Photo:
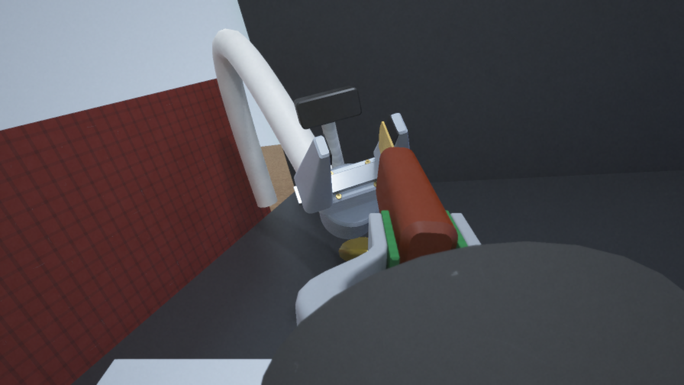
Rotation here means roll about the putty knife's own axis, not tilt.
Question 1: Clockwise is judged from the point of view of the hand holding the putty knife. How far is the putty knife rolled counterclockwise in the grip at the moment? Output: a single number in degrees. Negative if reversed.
-4
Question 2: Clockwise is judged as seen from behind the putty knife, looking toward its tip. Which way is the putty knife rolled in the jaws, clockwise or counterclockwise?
clockwise
